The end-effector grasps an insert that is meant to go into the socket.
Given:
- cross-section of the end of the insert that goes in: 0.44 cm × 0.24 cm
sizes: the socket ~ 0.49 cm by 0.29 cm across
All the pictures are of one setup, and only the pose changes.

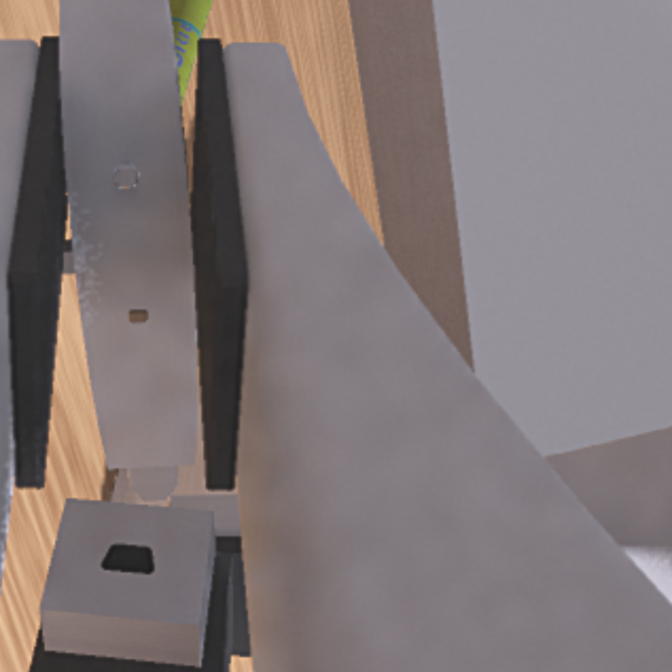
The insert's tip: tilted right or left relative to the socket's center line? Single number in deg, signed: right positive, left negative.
1
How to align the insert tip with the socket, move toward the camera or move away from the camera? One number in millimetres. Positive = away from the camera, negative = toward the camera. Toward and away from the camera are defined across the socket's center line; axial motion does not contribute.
-2.0
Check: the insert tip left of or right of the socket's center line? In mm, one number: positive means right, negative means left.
2.8
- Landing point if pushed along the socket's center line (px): (157, 537)

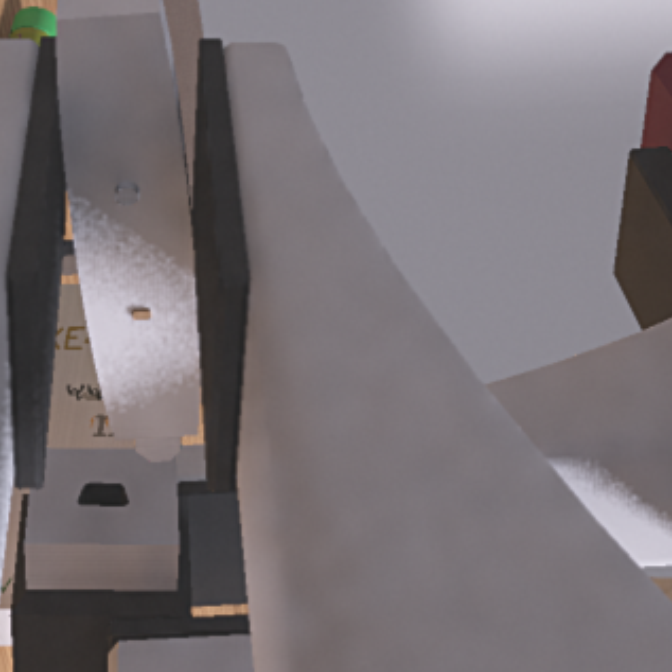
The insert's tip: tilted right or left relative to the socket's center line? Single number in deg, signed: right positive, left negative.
6
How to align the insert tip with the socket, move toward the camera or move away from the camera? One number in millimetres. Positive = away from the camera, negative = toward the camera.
-0.1
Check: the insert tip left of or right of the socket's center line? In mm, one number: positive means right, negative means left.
5.5
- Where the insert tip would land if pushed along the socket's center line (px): (159, 494)

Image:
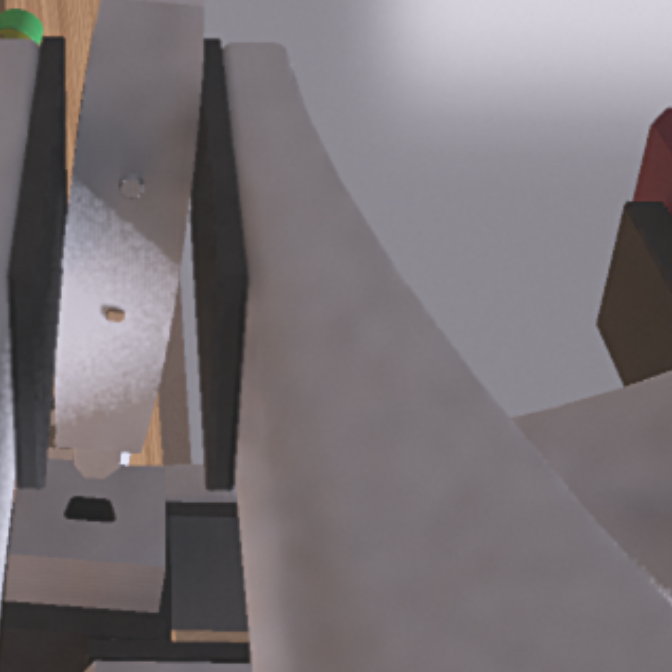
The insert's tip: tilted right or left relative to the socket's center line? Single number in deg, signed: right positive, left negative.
0
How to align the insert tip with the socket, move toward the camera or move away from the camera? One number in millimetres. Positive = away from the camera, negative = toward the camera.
-0.2
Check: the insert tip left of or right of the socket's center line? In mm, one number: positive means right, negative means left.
0.0
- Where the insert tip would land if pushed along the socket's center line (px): (90, 507)

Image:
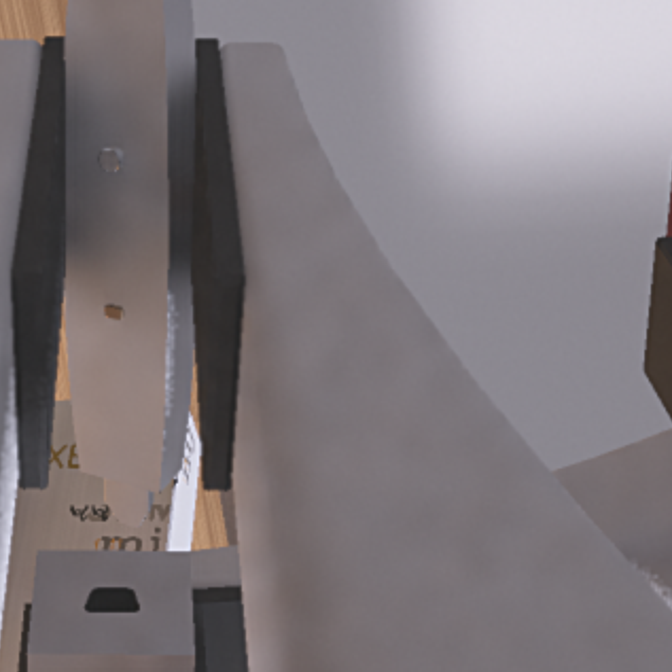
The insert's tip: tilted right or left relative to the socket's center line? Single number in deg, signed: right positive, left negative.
1
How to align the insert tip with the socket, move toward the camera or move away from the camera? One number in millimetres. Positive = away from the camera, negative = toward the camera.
-0.5
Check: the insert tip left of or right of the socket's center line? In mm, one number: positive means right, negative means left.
1.7
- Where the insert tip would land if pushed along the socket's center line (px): (130, 595)

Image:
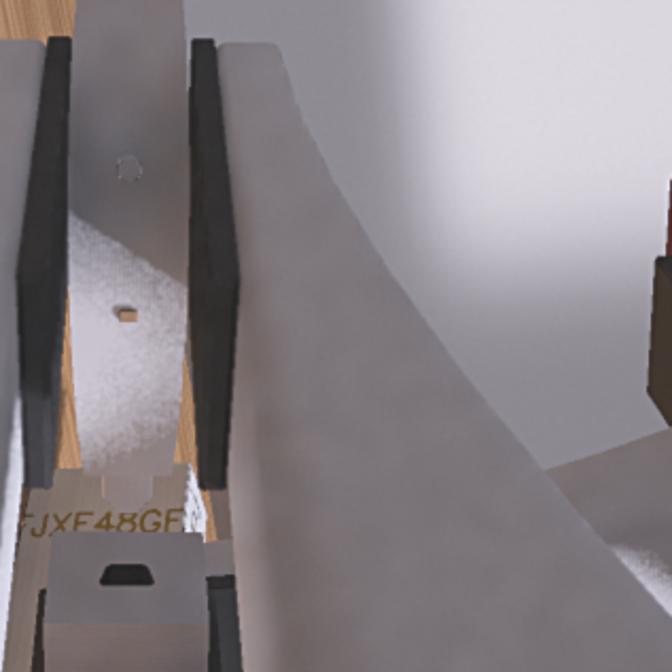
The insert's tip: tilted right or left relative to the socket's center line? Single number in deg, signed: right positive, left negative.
0
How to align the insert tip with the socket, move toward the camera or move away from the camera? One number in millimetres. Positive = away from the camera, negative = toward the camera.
-0.2
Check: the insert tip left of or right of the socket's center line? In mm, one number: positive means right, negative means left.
0.0
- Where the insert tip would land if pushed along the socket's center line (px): (127, 573)

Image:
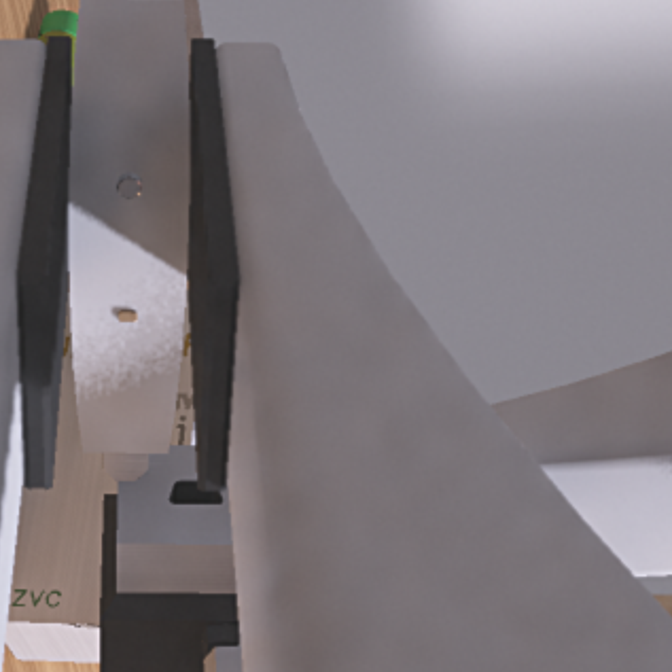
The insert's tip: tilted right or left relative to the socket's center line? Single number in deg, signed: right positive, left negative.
0
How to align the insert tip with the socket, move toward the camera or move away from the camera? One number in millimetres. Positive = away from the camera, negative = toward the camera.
-1.5
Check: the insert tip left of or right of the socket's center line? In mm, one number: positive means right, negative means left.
-6.6
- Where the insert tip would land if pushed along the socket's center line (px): (125, 478)

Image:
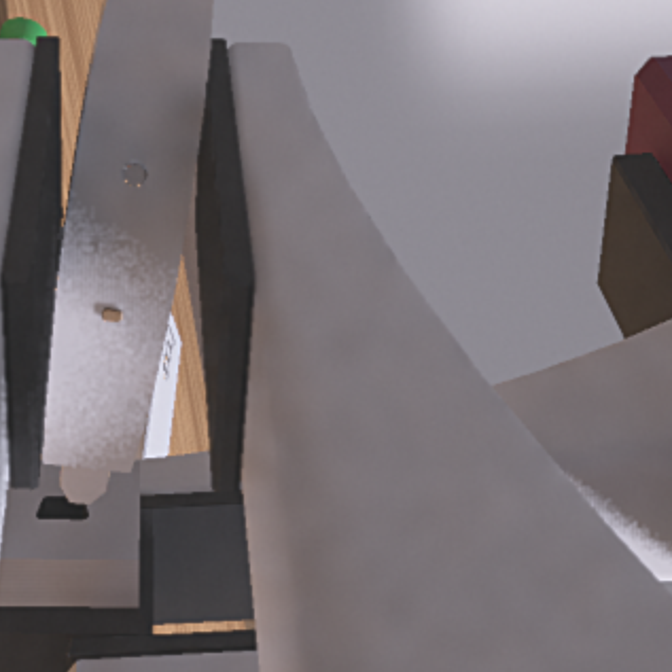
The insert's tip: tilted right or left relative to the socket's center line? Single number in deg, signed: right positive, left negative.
-8
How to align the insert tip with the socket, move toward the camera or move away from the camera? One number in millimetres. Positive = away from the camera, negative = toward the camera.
3.5
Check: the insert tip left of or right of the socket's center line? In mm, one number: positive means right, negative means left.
1.6
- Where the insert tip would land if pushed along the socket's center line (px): (80, 535)
